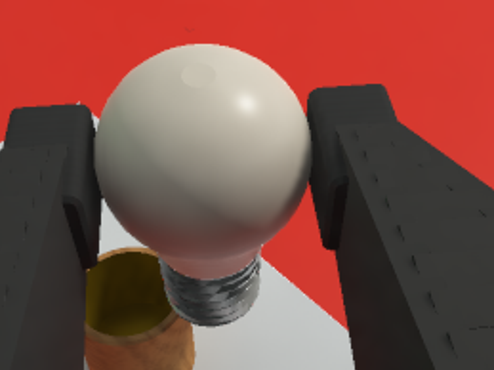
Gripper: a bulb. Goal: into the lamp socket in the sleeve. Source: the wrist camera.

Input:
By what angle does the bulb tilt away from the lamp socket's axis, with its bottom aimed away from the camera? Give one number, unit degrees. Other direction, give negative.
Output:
6

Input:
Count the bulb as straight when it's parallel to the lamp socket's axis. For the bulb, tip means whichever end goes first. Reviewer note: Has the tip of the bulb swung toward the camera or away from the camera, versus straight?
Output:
The tip has swung 6° away from the camera.

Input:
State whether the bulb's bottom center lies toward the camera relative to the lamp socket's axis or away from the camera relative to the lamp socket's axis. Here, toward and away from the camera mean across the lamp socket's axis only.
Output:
toward

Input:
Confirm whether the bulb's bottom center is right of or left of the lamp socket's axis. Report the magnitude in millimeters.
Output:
right, 12.3 mm

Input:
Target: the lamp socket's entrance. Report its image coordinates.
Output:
(127,291)

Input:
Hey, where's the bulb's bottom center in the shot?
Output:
(212,285)

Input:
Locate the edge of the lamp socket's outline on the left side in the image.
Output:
(75,300)

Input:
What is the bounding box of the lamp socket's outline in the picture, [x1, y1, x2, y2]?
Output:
[75, 251, 178, 336]

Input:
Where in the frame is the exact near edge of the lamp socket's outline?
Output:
(131,335)

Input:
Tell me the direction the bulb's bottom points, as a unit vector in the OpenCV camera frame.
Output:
[0.01, 0.59, 0.81]

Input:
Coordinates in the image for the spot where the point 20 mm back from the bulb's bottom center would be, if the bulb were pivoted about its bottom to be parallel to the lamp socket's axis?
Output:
(205,190)

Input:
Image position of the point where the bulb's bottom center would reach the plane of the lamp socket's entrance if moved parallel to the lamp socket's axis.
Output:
(212,292)
